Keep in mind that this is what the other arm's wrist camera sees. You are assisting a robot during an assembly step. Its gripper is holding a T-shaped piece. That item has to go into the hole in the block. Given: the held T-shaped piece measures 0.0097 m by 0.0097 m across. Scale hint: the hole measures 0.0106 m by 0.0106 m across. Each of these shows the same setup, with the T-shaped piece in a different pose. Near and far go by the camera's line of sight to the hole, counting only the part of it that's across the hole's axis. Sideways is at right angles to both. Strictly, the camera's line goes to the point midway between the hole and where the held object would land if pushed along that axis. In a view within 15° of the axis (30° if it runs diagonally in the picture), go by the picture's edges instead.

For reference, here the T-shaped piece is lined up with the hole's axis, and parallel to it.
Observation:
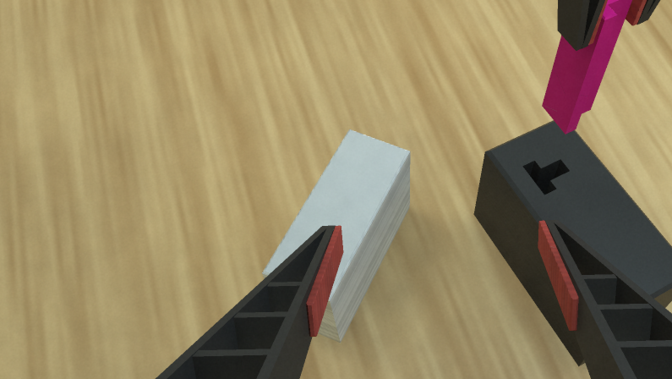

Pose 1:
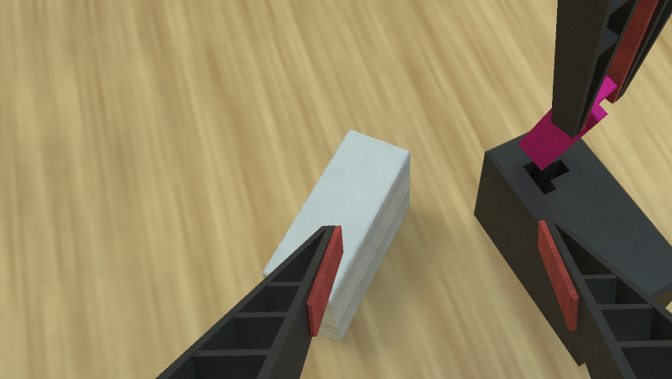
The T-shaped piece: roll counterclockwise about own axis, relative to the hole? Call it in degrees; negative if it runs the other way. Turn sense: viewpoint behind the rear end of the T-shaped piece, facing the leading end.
14
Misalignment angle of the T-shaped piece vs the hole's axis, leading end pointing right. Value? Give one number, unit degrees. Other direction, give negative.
-14
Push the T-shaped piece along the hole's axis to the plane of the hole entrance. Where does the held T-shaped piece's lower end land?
[538, 156]
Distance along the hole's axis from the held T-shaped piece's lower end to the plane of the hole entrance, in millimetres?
4.2 mm

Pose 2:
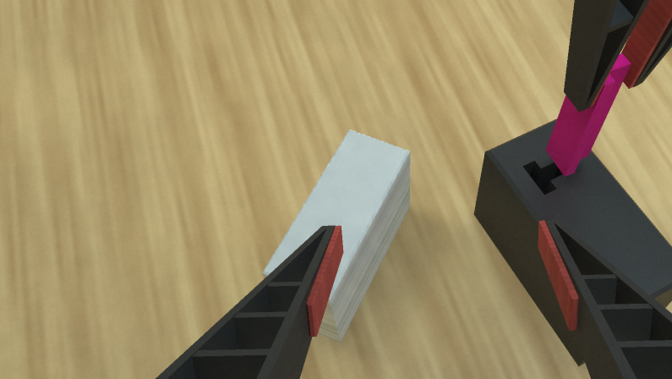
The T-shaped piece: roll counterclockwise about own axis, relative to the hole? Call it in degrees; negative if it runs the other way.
-3
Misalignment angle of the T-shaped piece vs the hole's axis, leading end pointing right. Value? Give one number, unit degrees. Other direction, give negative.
-2
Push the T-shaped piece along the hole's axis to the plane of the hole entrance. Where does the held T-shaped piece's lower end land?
[567, 164]
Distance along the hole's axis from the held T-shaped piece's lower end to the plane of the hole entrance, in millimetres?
2.8 mm

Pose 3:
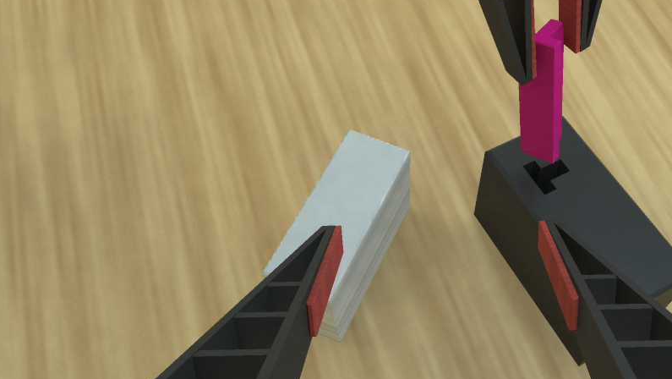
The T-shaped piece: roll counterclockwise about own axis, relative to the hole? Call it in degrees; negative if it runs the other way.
23
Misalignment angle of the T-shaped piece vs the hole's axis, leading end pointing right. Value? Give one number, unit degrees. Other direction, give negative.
13
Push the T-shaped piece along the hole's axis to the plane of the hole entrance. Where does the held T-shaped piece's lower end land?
[541, 162]
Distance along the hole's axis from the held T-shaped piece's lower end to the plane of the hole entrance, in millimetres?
6.9 mm

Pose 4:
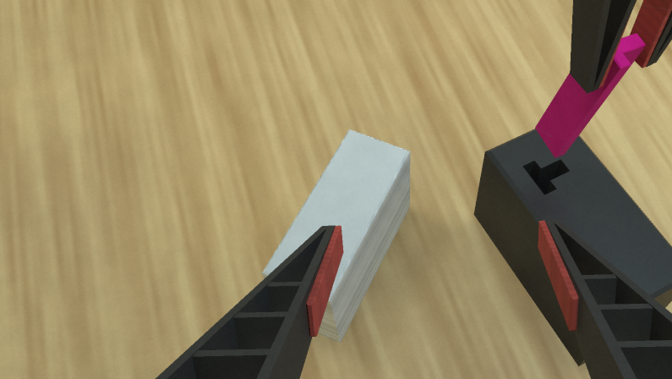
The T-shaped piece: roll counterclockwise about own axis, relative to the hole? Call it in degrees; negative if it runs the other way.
0
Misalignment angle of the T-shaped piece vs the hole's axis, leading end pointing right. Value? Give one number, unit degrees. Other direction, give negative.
-11
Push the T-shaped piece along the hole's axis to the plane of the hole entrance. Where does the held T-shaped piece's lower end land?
[549, 168]
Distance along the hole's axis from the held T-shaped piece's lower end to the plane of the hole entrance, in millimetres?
13.8 mm
